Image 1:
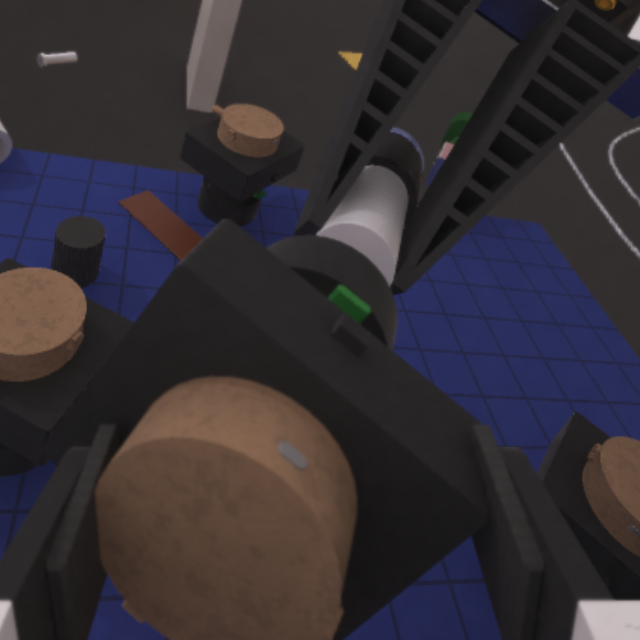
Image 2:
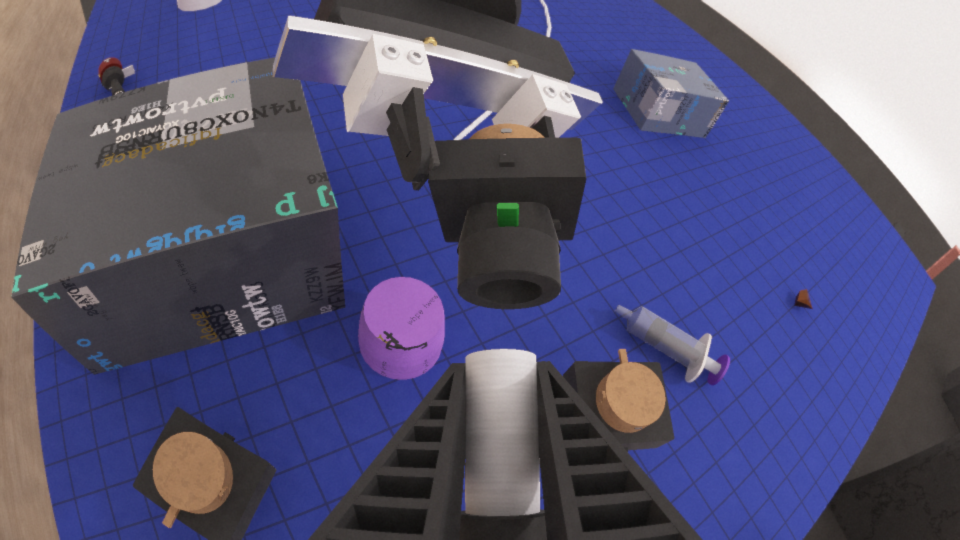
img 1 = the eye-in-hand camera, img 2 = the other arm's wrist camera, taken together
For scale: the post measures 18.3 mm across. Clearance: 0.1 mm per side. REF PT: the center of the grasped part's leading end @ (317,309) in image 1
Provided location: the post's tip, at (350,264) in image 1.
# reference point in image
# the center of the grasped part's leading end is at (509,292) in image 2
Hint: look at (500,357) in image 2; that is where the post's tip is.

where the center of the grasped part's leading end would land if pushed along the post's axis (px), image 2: (511,359)
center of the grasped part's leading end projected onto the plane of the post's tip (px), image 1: (336,262)
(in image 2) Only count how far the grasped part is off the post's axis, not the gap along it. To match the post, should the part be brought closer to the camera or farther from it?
Closer
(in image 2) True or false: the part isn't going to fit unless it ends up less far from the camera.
True
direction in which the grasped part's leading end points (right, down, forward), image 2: [-0.01, 0.91, -0.41]
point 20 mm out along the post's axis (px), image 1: (332,316)
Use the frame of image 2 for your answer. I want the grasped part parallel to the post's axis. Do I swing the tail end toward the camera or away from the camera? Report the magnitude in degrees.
toward, 0.2°
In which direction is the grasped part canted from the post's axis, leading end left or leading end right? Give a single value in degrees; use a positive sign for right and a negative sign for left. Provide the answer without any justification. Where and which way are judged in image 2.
-1.0
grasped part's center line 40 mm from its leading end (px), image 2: (507,173)
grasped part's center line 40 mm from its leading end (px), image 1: (239,485)
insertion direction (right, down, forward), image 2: [0.00, 0.91, -0.41]
